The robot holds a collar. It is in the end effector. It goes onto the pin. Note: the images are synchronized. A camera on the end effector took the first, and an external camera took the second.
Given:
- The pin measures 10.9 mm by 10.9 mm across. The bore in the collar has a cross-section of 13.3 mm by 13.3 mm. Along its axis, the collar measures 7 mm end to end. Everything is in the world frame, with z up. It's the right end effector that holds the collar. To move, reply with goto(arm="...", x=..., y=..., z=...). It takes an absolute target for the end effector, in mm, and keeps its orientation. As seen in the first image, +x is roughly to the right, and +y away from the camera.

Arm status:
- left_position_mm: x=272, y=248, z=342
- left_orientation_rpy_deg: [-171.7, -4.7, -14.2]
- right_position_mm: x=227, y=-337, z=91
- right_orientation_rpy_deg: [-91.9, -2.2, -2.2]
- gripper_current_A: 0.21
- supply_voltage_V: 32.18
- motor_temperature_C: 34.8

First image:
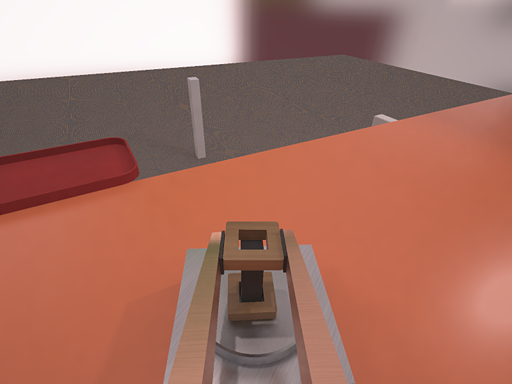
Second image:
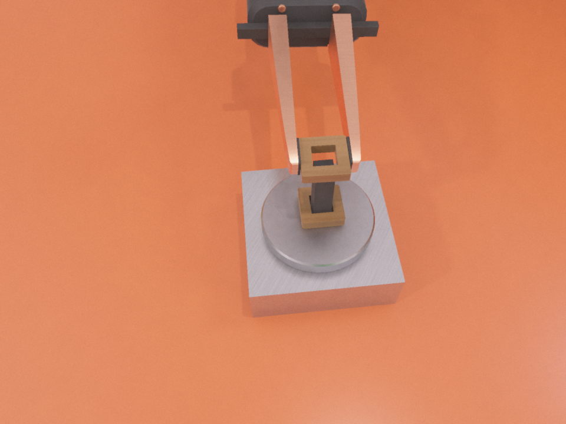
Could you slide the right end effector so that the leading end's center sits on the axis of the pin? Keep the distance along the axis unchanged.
goto(arm="right", x=227, y=-334, z=91)
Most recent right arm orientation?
[-91.9, -2.2, -2.2]
